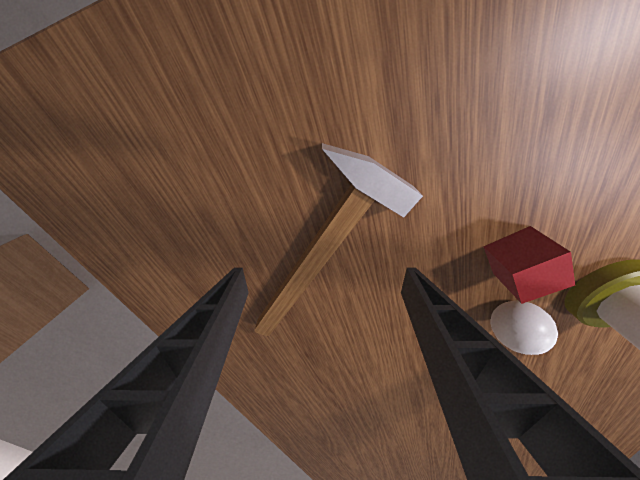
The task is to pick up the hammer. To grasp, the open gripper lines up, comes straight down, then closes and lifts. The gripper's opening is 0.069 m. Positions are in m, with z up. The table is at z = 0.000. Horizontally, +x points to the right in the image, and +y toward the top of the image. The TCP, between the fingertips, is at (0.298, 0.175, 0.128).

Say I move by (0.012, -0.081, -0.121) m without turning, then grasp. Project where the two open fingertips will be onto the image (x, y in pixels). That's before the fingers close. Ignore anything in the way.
(302, 260) and (367, 260)

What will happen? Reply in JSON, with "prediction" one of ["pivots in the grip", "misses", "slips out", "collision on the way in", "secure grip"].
{"prediction": "collision on the way in"}
